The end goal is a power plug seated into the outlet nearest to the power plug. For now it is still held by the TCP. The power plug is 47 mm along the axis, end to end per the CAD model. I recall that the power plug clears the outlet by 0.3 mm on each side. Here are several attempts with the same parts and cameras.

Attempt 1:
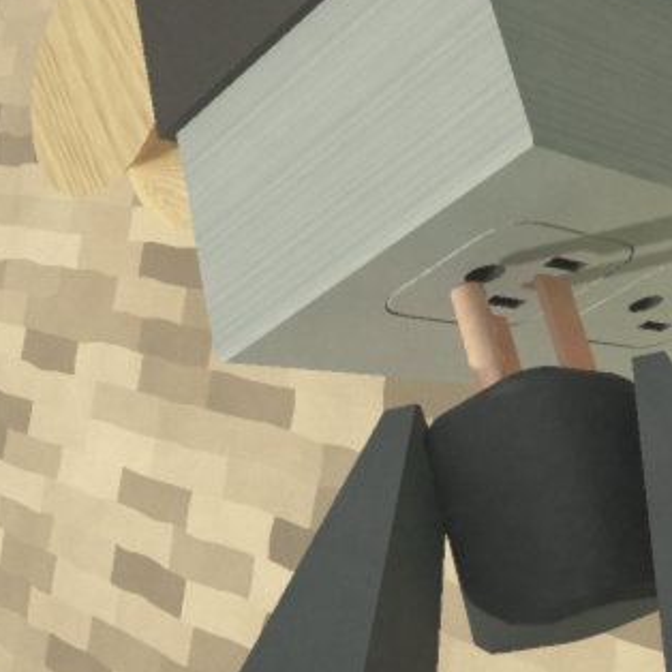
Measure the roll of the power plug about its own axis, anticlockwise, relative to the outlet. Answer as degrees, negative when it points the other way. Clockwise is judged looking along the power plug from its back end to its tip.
0
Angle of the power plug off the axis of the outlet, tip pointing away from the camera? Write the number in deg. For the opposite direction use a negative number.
0
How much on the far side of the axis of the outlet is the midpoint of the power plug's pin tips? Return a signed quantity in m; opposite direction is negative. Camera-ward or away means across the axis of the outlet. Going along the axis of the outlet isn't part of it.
-0.0034
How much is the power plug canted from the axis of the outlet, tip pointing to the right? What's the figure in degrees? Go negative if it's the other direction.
-1

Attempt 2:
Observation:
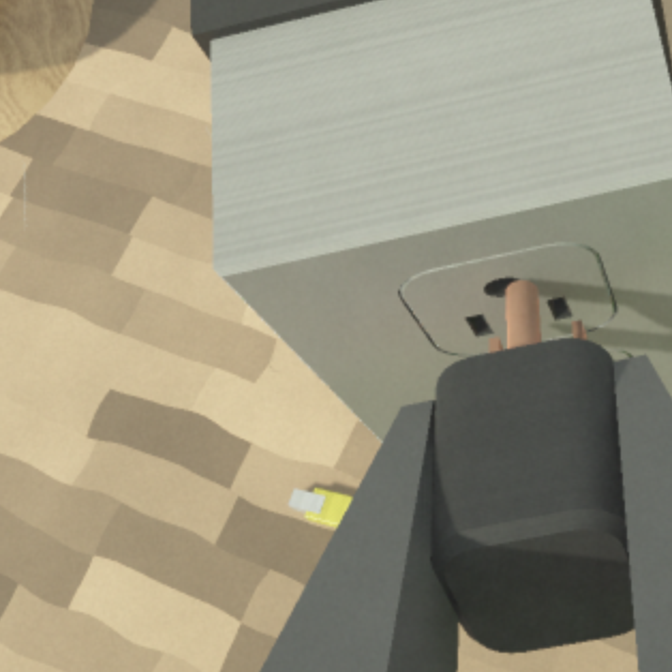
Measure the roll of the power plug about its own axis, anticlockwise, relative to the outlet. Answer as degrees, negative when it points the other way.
1
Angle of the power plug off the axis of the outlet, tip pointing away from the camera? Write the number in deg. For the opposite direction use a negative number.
21
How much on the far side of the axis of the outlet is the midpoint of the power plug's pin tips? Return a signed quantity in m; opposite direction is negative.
-0.0004
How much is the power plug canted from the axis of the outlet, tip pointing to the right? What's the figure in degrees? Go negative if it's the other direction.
4
